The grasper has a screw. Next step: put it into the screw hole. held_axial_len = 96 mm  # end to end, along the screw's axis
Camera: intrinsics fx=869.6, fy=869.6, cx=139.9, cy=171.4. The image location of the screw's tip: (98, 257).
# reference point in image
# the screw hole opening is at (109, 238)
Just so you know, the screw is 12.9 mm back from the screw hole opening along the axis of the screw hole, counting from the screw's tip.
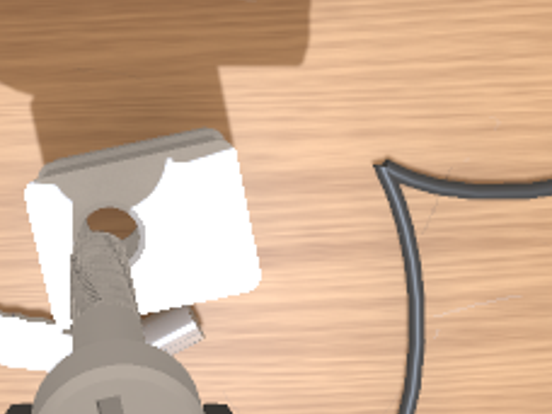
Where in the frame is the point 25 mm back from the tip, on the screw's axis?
(102, 292)
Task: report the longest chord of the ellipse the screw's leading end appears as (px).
53
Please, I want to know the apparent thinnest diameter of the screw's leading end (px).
50
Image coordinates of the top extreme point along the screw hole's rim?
(109, 207)
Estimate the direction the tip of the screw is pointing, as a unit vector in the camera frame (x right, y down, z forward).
[-0.09, -0.24, 0.97]
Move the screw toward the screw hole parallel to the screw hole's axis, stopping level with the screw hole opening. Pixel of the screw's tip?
(100, 246)
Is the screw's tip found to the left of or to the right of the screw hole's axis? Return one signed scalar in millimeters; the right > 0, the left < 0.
-2.5
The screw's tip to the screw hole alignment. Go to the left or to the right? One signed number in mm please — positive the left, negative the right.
-2.5
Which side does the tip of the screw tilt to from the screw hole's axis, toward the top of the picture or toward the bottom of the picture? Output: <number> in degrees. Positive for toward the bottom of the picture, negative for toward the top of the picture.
-6
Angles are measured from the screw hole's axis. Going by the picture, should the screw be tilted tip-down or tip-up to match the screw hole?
tip-down
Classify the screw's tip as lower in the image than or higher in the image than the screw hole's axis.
Lower
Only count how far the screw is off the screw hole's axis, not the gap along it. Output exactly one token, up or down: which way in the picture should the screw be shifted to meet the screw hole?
up
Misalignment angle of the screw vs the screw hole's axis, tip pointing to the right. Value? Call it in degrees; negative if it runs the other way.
-5
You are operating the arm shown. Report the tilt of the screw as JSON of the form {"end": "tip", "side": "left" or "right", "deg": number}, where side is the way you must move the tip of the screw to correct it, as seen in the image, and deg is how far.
{"end": "tip", "side": "right", "deg": 5}
